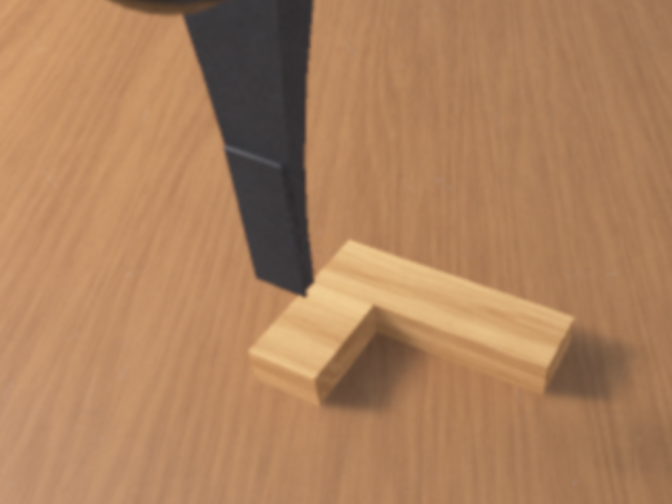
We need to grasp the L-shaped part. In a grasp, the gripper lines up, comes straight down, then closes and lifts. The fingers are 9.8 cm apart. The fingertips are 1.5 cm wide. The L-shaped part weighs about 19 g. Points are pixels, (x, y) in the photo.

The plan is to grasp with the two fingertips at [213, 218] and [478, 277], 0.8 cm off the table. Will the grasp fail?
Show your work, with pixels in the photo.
Way in: clear.
The fingers overlap it by 0.5 cm from their tips.
They only catch its edge, so the first finger pushes it aside.
Answer: Yes
